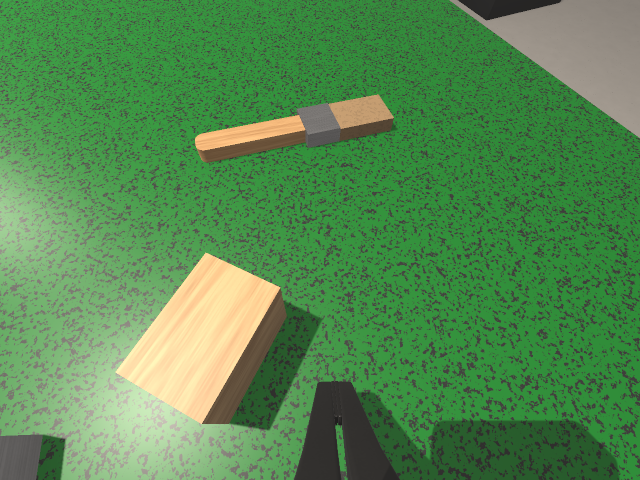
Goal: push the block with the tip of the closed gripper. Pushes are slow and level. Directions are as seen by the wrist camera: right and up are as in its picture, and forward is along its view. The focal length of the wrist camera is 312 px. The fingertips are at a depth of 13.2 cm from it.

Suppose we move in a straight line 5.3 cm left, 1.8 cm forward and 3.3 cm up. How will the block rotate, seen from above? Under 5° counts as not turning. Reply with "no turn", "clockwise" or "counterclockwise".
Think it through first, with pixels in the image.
The push goes from [334, 385] to [221, 298].
In the image, it goes mostly left.
The center of mass is at [217, 338]. Projected to the push's height, it's at [212, 334].
The push's line passes above the center of mass.
Pushing left, above the center of mass, turns it counterclockwise.
Answer: counterclockwise
